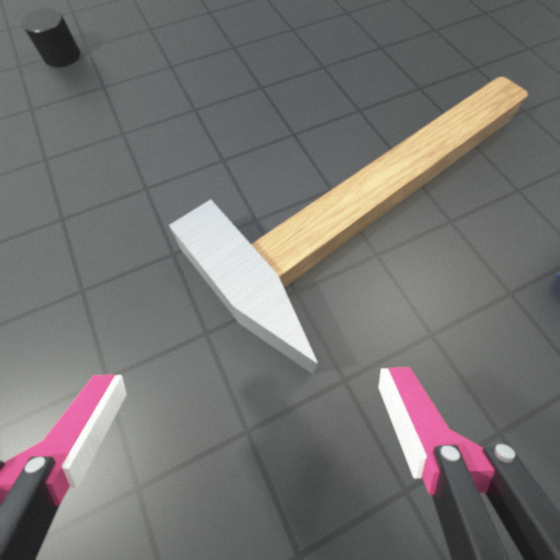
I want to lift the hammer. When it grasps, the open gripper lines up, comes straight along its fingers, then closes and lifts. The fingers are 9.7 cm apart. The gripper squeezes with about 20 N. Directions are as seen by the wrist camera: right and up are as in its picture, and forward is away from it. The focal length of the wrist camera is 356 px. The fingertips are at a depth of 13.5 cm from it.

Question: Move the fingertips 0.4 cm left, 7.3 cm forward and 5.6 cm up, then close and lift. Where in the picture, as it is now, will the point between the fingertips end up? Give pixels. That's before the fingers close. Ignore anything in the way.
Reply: [254, 250]

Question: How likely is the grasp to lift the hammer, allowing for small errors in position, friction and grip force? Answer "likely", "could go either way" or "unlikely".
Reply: unlikely

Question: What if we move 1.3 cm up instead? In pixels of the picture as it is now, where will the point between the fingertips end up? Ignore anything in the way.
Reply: [252, 348]

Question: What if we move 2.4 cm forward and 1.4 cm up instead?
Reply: [256, 335]

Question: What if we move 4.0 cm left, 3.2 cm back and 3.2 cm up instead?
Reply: [105, 300]

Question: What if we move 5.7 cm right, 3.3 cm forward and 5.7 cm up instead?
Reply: [377, 240]

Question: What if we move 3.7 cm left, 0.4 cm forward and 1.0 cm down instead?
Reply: [159, 403]

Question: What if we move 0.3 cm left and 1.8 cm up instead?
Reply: [244, 335]

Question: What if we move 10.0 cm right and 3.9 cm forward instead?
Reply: [461, 358]

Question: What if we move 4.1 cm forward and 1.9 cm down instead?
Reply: [260, 396]
